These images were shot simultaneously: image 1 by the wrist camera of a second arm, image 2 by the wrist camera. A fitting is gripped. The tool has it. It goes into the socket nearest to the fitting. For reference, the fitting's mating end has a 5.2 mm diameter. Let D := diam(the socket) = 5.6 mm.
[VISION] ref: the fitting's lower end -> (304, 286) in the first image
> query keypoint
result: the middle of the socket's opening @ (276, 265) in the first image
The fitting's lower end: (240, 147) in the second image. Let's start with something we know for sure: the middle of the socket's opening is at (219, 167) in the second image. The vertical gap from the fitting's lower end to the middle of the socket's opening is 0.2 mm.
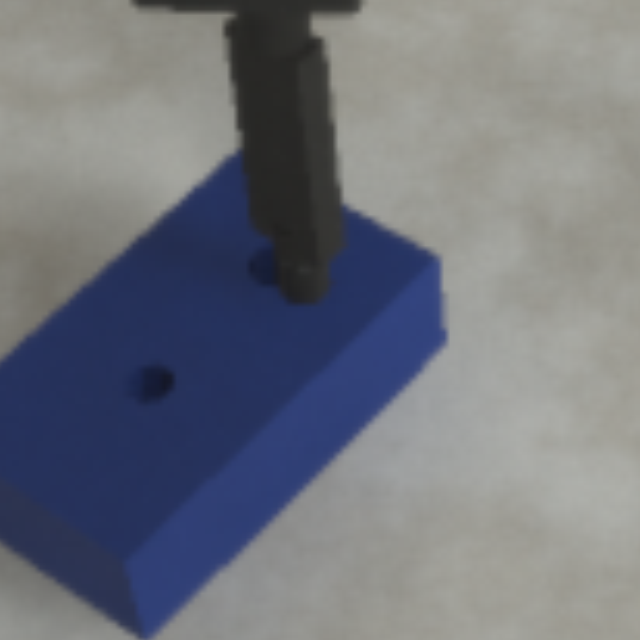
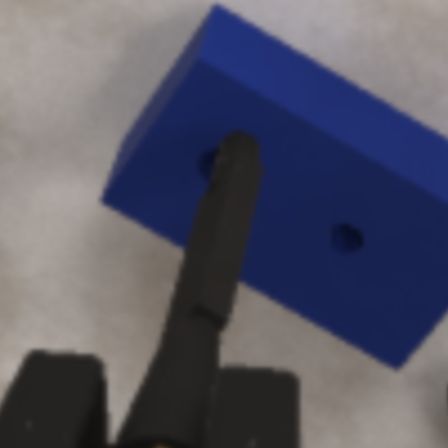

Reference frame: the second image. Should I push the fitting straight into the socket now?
No. Shift the fitting 2 mm left and 4 mm away from the camera. Then push it straight in.

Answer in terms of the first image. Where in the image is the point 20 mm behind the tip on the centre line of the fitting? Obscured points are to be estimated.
(287, 143)

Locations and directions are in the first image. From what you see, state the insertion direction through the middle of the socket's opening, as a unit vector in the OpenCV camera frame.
[0.08, 0.73, 0.68]

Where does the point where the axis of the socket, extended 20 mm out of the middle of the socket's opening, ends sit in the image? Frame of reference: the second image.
(192, 275)

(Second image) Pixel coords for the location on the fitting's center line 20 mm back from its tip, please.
(214, 251)

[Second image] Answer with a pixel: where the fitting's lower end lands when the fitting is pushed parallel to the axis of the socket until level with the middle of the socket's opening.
(240, 146)

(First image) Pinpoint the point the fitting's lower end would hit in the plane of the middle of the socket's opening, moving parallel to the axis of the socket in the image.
(304, 287)
